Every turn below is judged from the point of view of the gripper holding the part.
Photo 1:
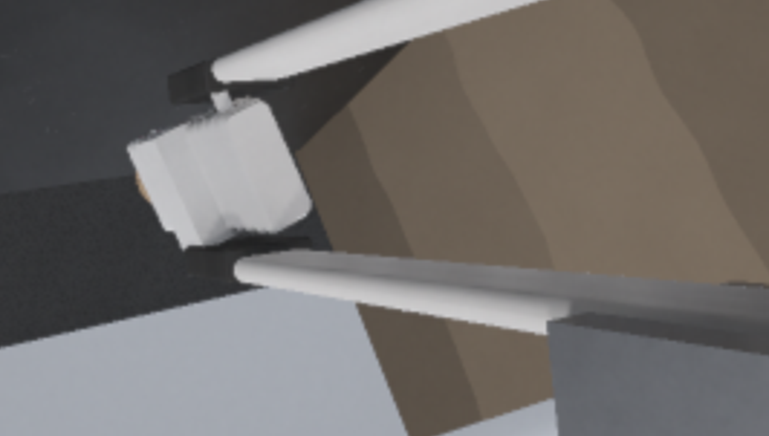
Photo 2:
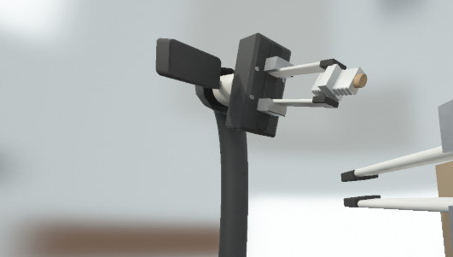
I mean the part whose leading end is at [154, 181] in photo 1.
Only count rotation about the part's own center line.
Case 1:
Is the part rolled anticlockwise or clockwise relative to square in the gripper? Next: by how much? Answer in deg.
anticlockwise, 19.7 deg
